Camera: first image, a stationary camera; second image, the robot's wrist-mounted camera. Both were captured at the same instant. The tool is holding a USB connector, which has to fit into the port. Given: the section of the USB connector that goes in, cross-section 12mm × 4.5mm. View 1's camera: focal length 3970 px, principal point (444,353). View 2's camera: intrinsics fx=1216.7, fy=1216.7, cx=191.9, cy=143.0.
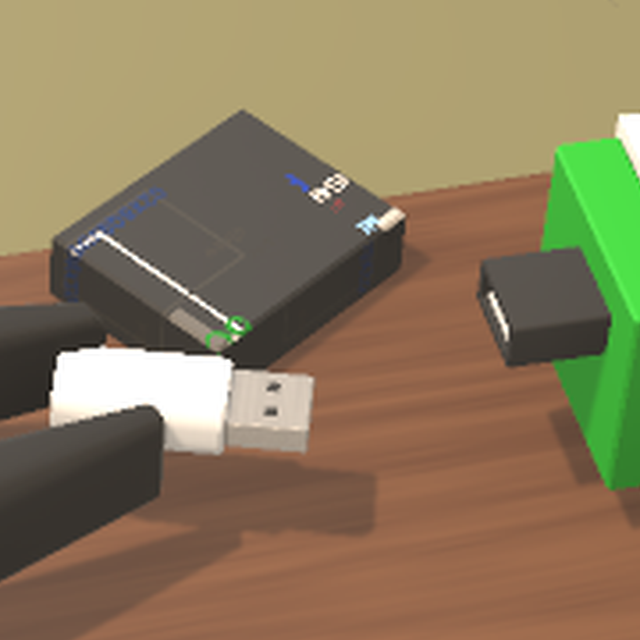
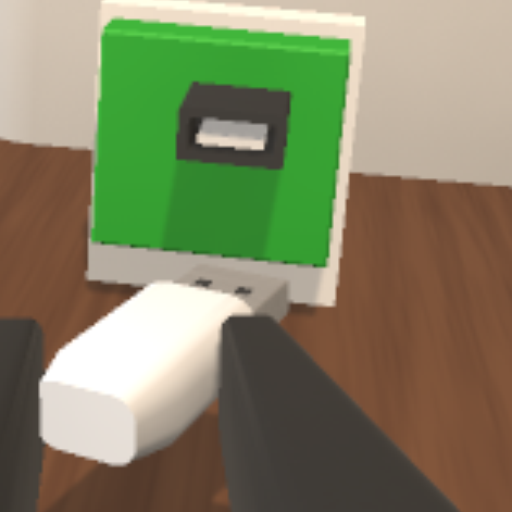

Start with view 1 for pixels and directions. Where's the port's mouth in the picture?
(494,313)
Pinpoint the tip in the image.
(310,414)
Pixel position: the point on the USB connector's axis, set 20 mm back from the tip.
(173,402)
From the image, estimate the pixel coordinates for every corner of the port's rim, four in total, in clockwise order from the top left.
(483,272), (509,331), (505,355), (480,296)
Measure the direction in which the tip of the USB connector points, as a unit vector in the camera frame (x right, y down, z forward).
[1.00, 0.09, 0.01]
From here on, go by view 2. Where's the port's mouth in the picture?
(231,138)
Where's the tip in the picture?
(243,287)
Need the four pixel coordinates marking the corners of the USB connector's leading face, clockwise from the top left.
(198,262), (289,279), (288,314), (198,296)
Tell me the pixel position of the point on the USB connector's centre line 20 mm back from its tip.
(166,352)
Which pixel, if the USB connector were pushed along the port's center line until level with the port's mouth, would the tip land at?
(257,211)
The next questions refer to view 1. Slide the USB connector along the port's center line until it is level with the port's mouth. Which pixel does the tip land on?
(496,386)
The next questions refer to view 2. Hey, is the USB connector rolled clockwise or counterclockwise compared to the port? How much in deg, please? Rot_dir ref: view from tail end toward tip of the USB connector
4° counterclockwise
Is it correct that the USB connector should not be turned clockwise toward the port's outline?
No
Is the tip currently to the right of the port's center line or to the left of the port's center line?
Right
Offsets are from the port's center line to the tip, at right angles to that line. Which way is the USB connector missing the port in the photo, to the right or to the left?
It's missing it to the right.
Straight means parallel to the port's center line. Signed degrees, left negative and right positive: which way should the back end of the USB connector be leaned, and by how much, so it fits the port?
+20°
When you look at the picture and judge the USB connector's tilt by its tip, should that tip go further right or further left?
The tip should go further left.
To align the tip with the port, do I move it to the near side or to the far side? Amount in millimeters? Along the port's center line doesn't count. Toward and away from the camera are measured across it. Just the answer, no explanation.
9.8 mm to the near side
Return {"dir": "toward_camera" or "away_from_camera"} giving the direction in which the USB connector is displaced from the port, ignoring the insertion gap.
{"dir": "away_from_camera"}
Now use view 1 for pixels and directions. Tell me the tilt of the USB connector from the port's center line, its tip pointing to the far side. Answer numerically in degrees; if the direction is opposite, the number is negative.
-15
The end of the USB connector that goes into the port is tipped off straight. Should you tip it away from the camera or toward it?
away
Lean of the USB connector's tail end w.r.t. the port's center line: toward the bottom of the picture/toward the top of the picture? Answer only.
Up
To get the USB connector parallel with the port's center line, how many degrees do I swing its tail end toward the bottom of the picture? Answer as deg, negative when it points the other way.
14
